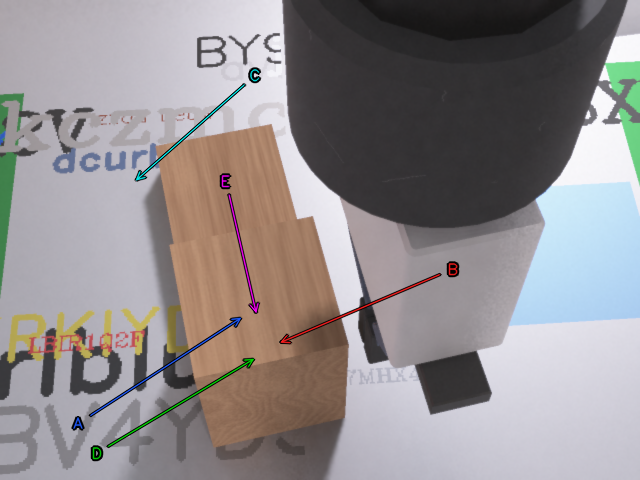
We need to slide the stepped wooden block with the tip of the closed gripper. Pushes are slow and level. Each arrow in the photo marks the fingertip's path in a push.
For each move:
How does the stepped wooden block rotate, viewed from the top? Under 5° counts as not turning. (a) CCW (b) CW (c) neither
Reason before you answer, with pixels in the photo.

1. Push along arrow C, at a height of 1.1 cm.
Center of mass: (252, 298)
Path: (244, 84) to (136, 179)
Looking along the push, its line passes 7.2 cm right of the center of mass.
Pushing on the right turns it counterclockwise.
Answer: a
